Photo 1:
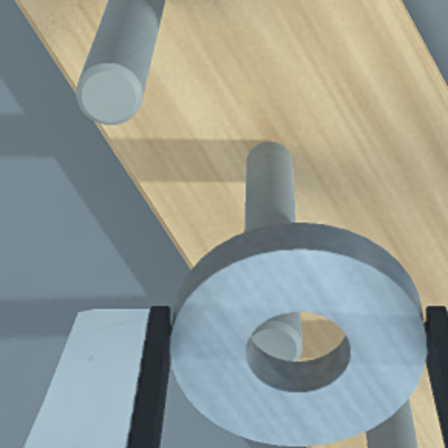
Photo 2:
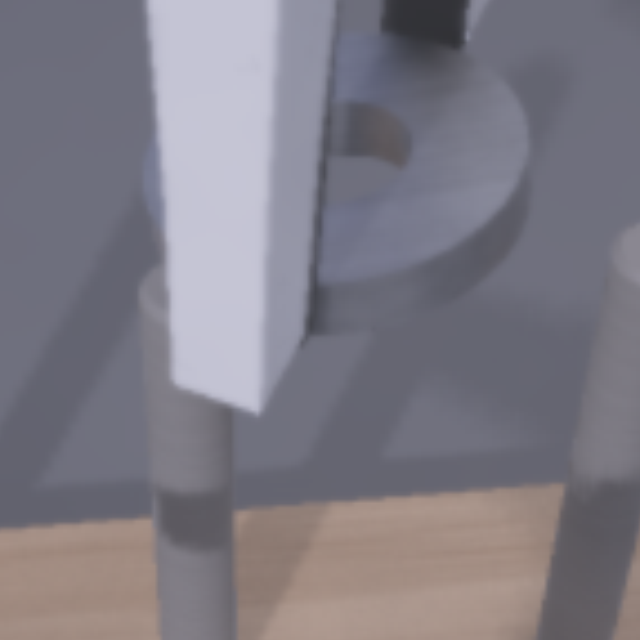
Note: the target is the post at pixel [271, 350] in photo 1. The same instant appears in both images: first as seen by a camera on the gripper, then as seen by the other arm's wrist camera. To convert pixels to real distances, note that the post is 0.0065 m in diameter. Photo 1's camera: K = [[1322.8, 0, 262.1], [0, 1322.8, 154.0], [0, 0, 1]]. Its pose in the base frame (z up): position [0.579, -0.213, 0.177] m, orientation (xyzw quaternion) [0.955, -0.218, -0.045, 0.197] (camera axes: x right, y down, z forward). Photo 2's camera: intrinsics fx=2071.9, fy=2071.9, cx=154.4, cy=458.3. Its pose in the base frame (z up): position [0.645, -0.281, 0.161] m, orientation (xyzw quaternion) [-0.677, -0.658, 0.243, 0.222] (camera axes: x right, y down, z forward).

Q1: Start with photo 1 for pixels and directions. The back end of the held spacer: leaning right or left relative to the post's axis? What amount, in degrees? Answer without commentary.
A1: 1° left
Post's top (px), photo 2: (185, 285)
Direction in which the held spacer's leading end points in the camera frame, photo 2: [0.17, 0.67, 0.72]

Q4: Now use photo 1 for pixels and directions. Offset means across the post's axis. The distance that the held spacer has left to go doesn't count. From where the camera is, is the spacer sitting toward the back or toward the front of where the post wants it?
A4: front

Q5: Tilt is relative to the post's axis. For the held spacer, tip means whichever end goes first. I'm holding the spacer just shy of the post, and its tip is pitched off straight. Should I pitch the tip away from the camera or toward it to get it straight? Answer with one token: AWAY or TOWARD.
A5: AWAY
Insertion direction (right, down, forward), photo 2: [0.04, 0.62, 0.78]
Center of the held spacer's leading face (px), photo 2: (340, 206)
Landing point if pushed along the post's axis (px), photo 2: (333, 359)
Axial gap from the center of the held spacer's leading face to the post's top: 14.2 mm
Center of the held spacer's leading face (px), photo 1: (297, 322)
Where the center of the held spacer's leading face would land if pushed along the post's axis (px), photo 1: (294, 251)
